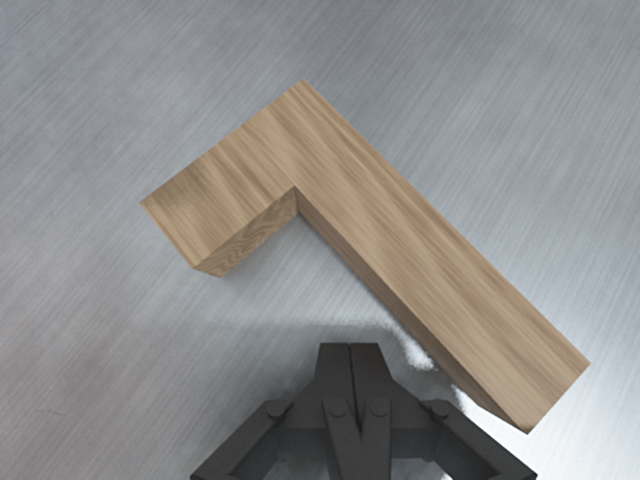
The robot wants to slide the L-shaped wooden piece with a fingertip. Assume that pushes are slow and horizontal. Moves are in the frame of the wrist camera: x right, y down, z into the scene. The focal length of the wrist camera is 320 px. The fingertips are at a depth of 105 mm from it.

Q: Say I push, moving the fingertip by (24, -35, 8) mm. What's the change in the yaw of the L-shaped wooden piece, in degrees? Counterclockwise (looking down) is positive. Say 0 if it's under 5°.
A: 27
